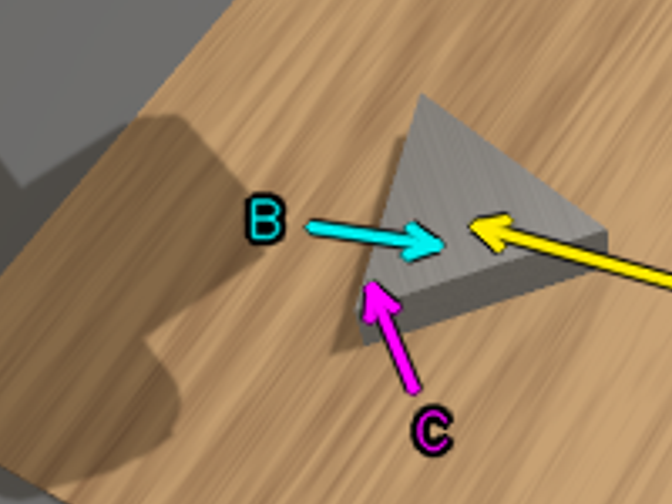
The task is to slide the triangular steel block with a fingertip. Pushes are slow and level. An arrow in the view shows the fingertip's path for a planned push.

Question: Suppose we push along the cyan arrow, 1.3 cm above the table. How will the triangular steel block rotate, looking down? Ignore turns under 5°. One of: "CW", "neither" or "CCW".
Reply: CCW
